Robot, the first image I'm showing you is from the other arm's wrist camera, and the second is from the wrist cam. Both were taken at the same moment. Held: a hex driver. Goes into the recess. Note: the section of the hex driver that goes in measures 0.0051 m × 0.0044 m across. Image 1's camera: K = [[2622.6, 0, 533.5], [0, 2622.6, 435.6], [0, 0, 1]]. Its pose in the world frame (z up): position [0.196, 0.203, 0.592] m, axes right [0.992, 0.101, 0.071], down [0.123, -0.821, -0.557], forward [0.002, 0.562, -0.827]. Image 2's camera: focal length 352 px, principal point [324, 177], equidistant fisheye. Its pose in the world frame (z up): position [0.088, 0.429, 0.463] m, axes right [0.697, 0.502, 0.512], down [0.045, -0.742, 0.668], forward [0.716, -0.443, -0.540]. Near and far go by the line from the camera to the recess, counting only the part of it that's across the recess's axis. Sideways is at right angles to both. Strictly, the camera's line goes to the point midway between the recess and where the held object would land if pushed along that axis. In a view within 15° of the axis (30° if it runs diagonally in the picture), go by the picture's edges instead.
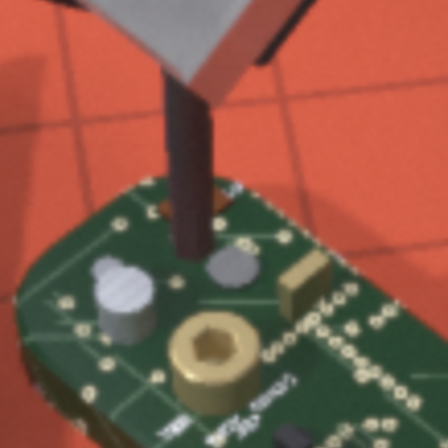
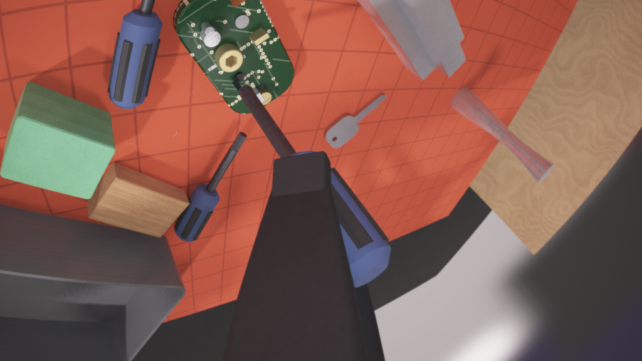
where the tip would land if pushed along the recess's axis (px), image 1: [200, 357]
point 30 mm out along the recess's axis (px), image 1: [207, 185]
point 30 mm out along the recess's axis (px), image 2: [258, 97]
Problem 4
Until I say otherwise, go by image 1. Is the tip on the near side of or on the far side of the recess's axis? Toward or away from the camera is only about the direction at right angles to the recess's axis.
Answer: near side
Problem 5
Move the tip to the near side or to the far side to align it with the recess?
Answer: far side
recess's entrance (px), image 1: [215, 345]
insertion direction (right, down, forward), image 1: [-0.07, 0.56, 0.83]
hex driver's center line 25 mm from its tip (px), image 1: [187, 106]
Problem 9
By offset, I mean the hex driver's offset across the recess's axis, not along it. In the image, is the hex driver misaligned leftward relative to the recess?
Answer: Yes
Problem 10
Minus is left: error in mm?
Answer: -1.9 mm
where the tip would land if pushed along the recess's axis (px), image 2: [226, 64]
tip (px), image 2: [244, 89]
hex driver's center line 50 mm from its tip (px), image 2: [308, 184]
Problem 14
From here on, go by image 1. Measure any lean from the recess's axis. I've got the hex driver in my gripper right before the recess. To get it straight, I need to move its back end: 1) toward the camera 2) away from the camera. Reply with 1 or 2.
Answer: 2
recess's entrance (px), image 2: [231, 61]
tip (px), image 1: [193, 246]
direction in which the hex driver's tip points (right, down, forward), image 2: [-0.51, -0.70, 0.51]
